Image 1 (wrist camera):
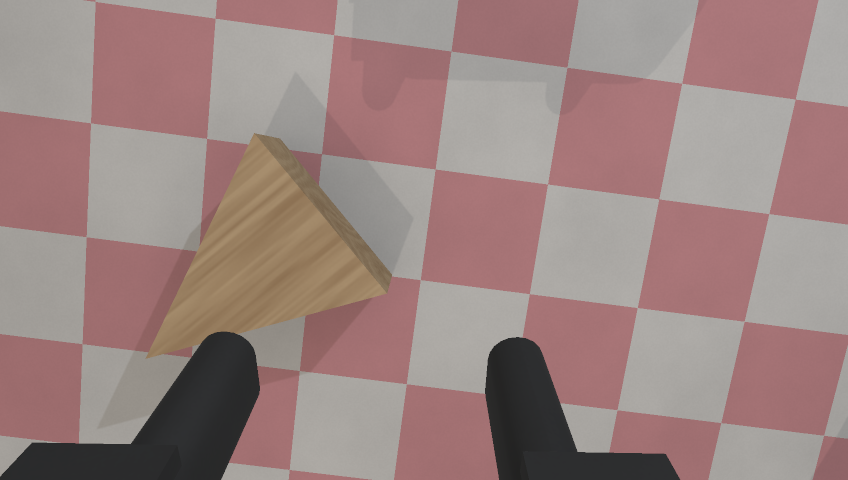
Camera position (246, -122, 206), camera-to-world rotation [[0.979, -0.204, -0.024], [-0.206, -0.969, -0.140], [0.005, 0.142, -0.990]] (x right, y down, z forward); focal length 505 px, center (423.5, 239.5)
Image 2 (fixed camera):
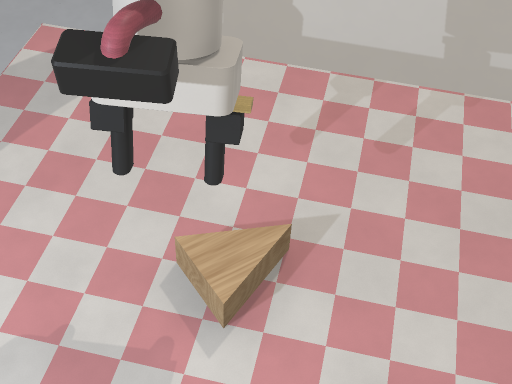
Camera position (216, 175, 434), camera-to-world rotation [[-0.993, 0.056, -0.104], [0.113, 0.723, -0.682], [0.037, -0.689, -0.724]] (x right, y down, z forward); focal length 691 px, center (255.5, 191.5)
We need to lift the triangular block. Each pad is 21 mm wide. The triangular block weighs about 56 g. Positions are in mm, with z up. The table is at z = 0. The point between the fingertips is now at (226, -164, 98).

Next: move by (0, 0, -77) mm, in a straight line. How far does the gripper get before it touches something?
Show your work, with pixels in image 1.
Path of the gripper's tip: (372, 370) to (392, 288)
Height above the table: 98 mm to 20 mm
After 64 mm, a finger hits the triangular block at (296, 317).
Answer: About 64 mm

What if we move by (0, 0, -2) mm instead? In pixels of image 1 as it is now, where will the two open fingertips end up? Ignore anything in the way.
(261, 364) and (484, 369)
